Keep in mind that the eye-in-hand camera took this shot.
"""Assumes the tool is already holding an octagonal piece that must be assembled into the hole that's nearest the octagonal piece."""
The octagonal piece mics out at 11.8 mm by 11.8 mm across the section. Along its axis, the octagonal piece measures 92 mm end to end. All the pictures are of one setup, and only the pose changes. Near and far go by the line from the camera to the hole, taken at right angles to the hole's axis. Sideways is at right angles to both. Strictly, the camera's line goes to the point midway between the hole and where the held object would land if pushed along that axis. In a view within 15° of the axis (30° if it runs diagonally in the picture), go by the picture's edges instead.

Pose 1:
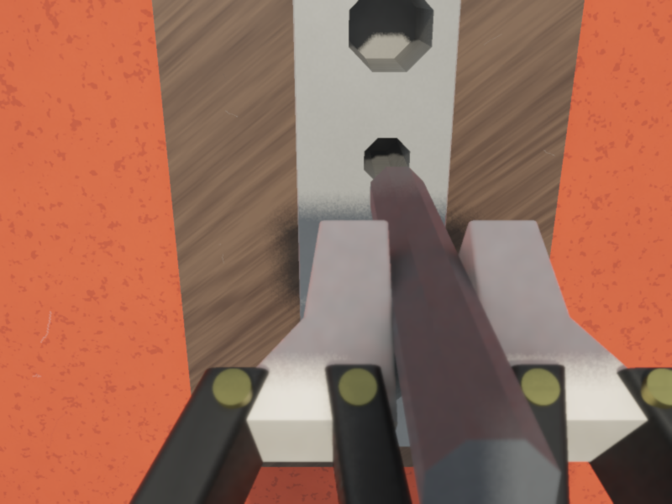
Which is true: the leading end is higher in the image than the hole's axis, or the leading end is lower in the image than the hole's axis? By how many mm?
0 mm
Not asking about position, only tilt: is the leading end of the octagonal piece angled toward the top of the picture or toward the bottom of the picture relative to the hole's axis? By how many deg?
0 degrees
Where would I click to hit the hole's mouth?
(386, 160)
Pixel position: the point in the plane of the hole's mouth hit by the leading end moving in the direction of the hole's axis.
(386, 160)
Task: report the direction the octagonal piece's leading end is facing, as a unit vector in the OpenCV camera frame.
[0.00, -0.37, 0.93]
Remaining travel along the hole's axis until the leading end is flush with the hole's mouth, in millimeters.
Unclear from nearly end-on: roughly 19 to 37 mm. A look from the side would settle it.

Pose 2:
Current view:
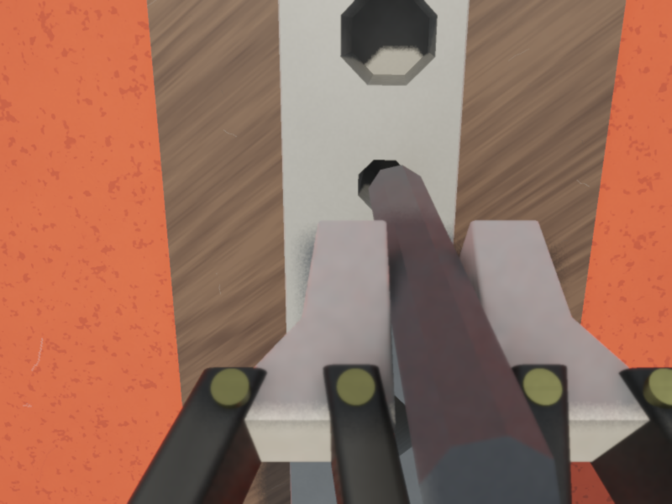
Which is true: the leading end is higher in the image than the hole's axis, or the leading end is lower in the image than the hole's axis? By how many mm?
0 mm
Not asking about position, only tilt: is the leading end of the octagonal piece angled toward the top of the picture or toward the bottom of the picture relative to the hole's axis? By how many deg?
up, 3 degrees
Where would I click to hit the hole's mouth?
(384, 185)
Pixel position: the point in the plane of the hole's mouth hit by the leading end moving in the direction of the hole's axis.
(396, 185)
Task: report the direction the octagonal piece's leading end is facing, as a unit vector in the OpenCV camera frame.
[0.00, -0.37, 0.93]
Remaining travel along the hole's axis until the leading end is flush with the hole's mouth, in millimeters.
Unclear from nearly end-on: roughly 0 to 13 mm. A look from the side would settle it.

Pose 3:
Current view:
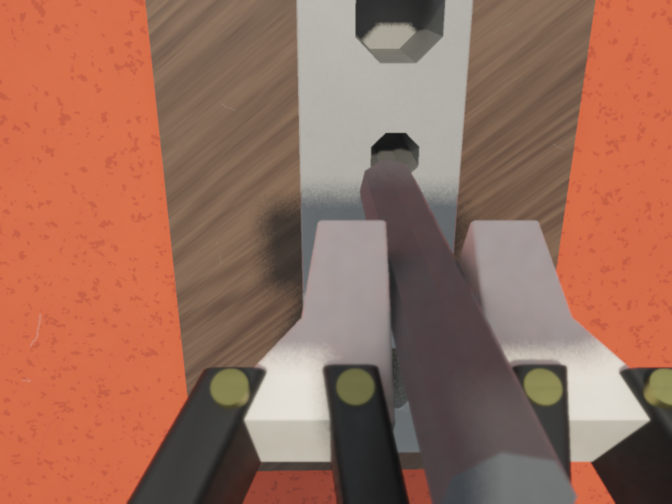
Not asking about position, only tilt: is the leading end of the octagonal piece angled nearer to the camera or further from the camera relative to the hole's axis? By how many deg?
nearer, 1 degree
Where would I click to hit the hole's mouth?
(394, 156)
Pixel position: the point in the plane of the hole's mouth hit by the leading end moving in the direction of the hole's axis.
(380, 161)
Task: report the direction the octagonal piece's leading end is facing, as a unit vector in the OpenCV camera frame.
[-0.04, -0.40, 0.91]
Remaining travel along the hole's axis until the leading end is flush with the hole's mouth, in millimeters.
21 mm

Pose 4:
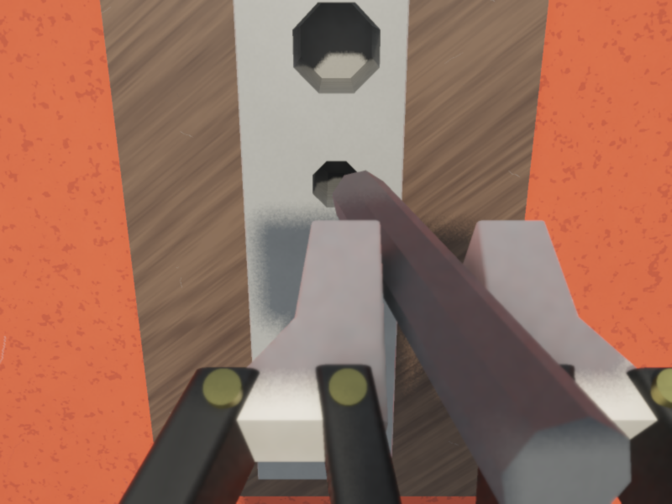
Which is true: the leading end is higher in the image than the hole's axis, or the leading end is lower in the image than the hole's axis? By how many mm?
higher, 3 mm
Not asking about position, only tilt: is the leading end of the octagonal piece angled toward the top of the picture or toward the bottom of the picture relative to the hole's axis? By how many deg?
0 degrees
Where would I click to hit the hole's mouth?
(336, 184)
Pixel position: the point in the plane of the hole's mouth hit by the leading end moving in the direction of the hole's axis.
(356, 174)
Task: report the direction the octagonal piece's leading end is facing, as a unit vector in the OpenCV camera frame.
[-0.16, -0.34, 0.92]
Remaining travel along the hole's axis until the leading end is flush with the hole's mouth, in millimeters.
Unclear from nearly end-on: roughly 11 to 29 mm. A look from the side would settle it.

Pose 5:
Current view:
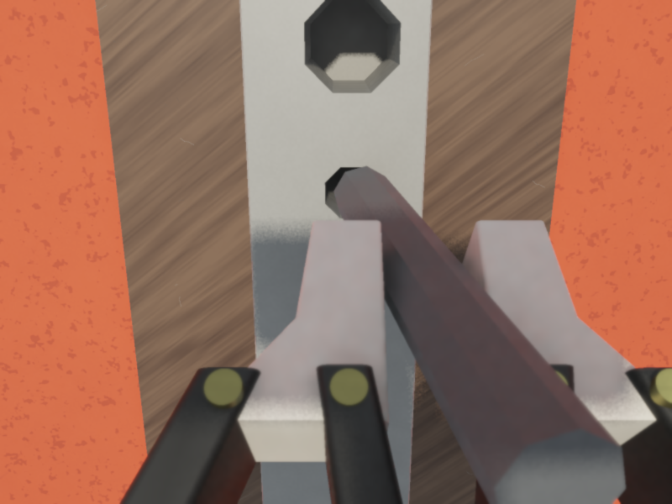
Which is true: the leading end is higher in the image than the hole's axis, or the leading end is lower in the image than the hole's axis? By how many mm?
higher, 2 mm
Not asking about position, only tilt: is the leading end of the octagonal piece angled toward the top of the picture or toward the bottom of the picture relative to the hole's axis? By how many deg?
up, 3 degrees
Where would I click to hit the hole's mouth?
(351, 193)
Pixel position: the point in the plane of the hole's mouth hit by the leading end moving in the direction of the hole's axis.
(360, 186)
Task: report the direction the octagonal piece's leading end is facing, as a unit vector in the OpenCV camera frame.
[-0.15, -0.37, 0.92]
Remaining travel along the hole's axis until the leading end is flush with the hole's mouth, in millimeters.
Unclear from nearly end-on: roughly 0 to 13 mm. A look from the side would settle it.

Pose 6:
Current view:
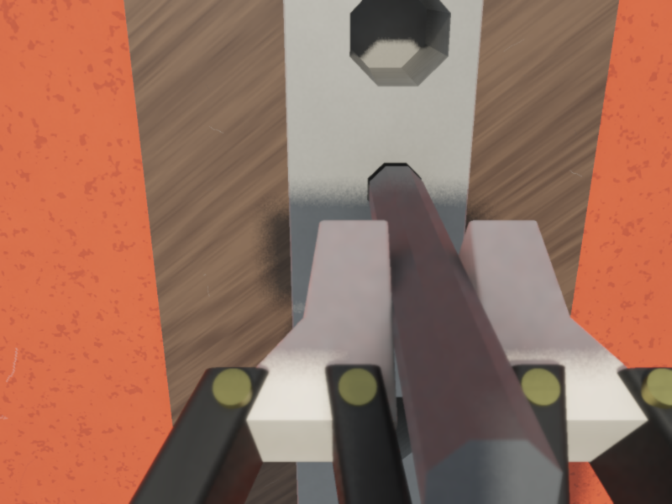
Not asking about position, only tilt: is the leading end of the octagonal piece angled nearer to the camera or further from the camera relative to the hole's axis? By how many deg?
0 degrees
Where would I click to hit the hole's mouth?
(394, 189)
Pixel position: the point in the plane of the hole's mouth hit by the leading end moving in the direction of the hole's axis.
(394, 189)
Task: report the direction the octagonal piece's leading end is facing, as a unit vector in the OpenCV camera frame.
[0.00, -0.37, 0.93]
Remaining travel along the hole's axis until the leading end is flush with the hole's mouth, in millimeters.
3 mm
